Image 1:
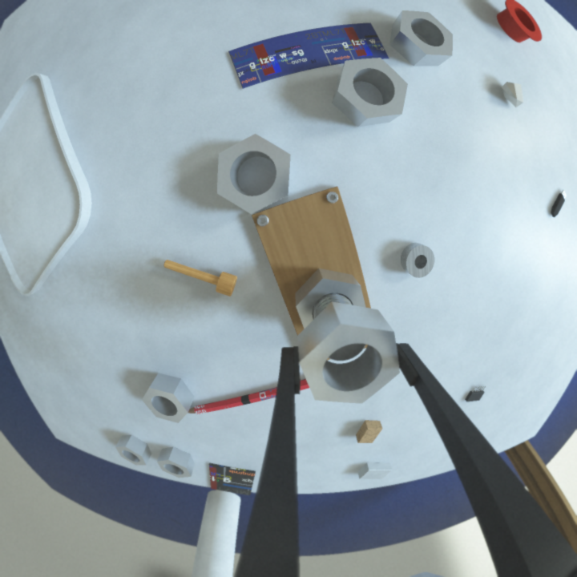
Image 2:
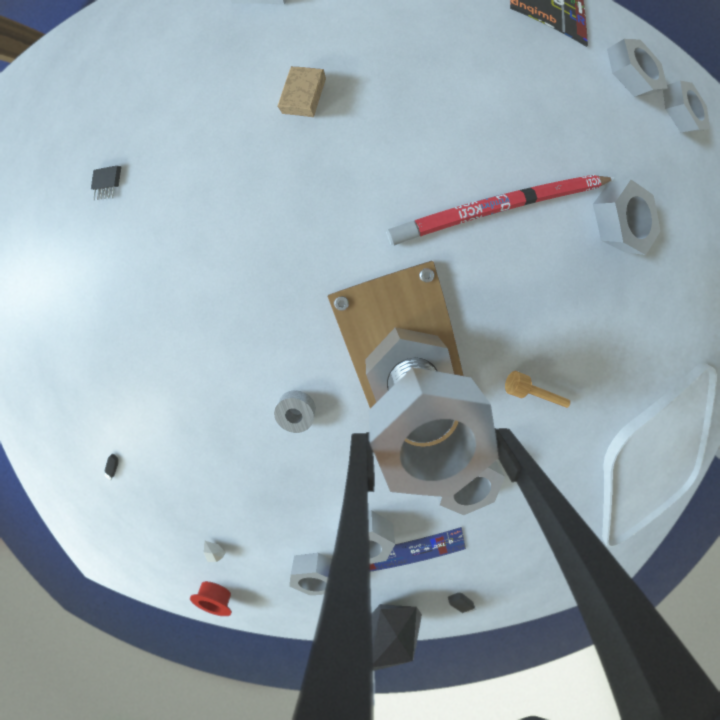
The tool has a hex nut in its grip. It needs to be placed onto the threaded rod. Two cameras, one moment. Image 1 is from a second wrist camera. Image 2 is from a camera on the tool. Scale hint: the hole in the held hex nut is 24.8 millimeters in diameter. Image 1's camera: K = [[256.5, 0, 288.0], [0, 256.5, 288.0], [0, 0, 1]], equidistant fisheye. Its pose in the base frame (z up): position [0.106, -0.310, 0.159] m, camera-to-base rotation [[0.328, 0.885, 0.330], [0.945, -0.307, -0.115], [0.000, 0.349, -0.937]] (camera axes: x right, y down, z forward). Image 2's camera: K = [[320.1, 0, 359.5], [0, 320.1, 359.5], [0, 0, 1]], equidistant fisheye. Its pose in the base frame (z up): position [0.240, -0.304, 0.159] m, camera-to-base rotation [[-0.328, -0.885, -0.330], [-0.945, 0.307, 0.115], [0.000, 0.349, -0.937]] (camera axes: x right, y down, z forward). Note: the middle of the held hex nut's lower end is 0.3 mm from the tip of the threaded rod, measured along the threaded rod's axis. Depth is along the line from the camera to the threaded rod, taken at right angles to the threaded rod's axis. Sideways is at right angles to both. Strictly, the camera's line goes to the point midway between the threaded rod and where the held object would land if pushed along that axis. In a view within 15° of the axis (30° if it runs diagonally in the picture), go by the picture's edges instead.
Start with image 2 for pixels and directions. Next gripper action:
It's lined up and straight, so guide it straight on.
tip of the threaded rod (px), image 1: [344, 342]
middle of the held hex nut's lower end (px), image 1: [343, 342]
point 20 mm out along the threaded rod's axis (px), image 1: [353, 368]
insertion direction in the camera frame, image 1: [0.00, -0.35, 0.94]
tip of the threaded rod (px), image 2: [426, 418]
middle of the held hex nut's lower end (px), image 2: [427, 419]
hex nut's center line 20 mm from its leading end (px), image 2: [438, 451]
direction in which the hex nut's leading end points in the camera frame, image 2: [0.01, -0.35, 0.94]
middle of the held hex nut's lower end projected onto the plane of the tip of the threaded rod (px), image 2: [427, 418]
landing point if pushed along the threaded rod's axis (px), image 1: [343, 342]

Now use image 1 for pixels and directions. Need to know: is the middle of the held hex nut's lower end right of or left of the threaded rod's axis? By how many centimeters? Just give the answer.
0.0 cm
